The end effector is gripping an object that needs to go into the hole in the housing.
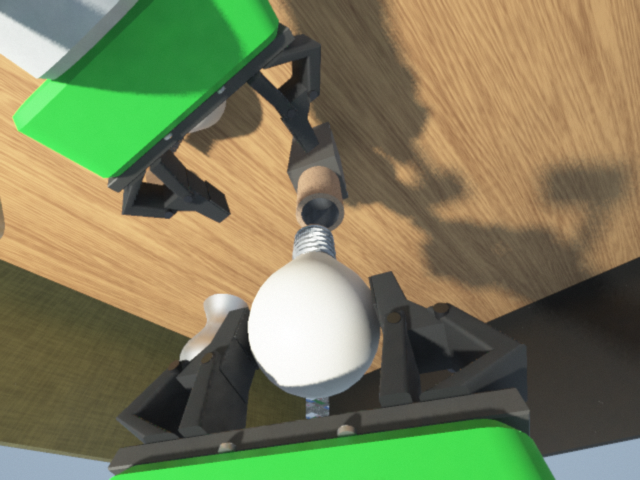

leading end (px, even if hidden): (314, 239)
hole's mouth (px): (320, 214)
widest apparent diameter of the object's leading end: 37 px
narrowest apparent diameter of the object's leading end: 28 px
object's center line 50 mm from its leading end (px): (314, 304)
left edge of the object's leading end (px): (295, 239)
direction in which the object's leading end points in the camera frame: [-0.03, -0.61, 0.79]
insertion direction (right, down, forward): [-0.03, -0.61, 0.79]
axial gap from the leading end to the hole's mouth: 23.8 mm
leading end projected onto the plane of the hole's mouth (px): (313, 217)
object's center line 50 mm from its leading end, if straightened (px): (314, 304)
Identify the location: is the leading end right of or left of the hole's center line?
left
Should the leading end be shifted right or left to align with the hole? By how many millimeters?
right, 4.5 mm
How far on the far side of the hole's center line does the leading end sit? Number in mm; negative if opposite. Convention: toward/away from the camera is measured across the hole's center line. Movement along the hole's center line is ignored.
2.8
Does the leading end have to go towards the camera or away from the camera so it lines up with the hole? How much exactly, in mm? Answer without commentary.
towards, 2.8 mm
